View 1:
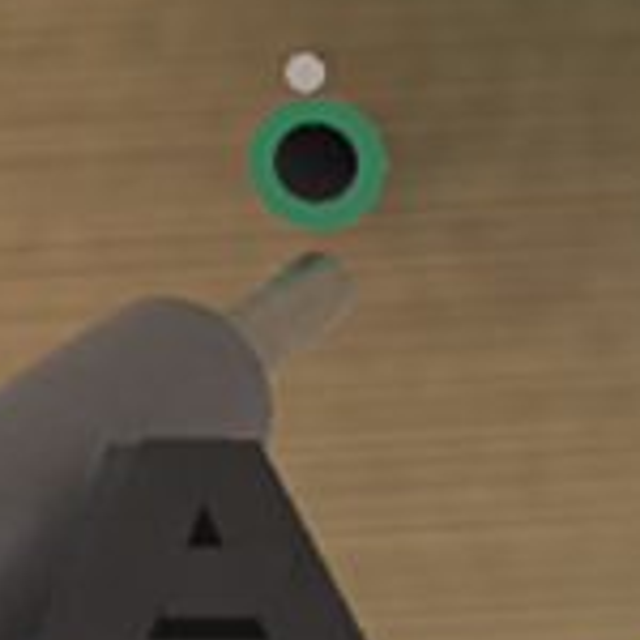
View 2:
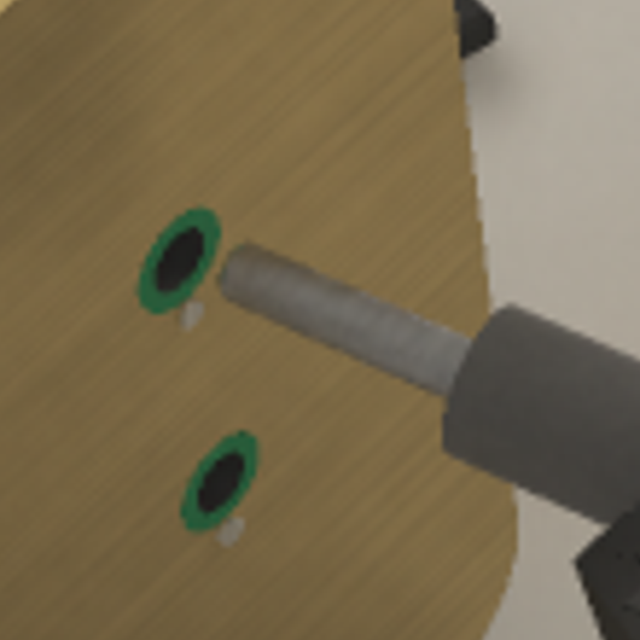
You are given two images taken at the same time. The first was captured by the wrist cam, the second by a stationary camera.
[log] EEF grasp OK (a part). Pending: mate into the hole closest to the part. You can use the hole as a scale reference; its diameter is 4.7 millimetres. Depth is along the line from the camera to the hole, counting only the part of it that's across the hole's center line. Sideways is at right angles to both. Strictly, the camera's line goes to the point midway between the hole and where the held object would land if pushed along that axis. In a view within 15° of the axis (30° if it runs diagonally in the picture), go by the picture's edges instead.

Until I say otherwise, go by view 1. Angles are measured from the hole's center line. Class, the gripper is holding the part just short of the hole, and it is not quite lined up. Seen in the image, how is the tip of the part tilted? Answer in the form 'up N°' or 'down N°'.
down 2.5°
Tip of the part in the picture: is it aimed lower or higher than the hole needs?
lower
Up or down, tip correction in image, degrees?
Up 2.5°
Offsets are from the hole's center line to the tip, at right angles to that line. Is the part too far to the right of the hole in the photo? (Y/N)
Y
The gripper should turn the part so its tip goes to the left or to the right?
So the tip goes to the left.
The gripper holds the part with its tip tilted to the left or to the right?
The tip is tilted to the right.
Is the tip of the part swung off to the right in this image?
Yes.
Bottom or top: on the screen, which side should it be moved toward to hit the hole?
top
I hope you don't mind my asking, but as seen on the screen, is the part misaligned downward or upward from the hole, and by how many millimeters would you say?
Downward, 4.8 mm
